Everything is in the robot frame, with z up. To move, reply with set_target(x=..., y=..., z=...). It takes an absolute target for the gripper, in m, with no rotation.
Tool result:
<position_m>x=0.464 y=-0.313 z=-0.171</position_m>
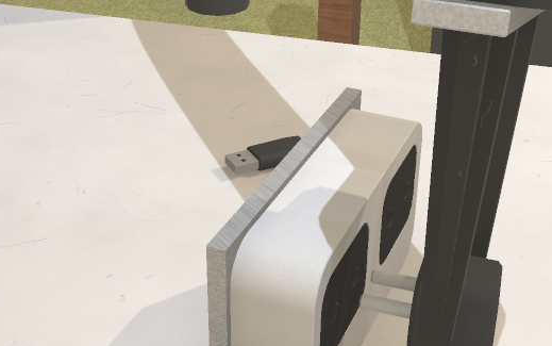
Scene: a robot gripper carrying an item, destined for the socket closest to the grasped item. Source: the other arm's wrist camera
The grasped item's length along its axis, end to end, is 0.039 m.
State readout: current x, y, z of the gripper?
x=0.464 y=-0.313 z=-0.171
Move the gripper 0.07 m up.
set_target(x=0.464, y=-0.313, z=-0.101)
